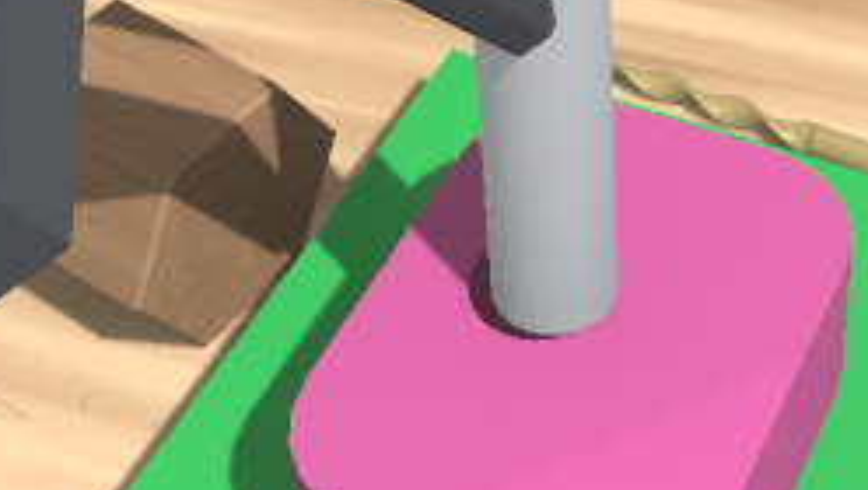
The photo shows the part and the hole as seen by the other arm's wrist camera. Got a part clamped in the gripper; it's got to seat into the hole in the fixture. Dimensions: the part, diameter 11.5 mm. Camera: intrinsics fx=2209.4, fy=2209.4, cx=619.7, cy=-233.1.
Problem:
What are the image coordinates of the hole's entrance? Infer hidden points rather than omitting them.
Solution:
[539, 283]
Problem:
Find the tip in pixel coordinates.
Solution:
[554, 292]
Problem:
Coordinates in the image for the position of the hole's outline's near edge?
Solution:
[541, 340]
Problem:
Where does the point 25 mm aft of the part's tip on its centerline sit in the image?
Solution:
[545, 82]
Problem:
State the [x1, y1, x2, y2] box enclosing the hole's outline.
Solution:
[467, 230, 611, 340]
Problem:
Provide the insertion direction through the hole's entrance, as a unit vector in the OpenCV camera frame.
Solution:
[0.01, 0.82, 0.58]
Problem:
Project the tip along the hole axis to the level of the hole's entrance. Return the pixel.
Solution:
[555, 295]
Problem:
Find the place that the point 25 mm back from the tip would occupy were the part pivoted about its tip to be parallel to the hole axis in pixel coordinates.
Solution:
[547, 91]
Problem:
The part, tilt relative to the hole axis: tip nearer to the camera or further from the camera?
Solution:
Nearer
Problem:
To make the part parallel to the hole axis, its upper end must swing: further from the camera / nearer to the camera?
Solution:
Nearer
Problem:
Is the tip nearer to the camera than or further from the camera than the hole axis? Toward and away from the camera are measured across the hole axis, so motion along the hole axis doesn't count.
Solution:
Nearer
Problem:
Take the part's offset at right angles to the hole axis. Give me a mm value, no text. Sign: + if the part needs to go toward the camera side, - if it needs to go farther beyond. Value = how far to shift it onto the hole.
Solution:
-1
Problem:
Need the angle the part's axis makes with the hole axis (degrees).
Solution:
2 deg
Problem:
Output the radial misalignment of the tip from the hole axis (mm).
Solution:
2 mm
